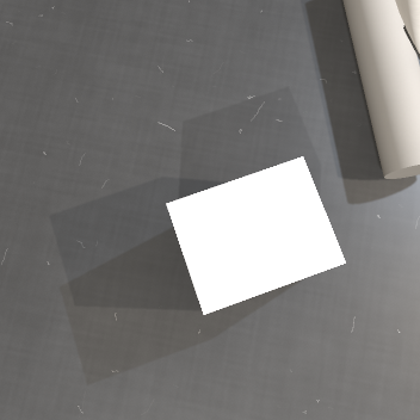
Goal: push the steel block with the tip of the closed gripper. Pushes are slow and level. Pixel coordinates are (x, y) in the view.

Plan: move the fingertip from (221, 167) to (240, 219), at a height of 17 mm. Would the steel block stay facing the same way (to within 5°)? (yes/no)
yes
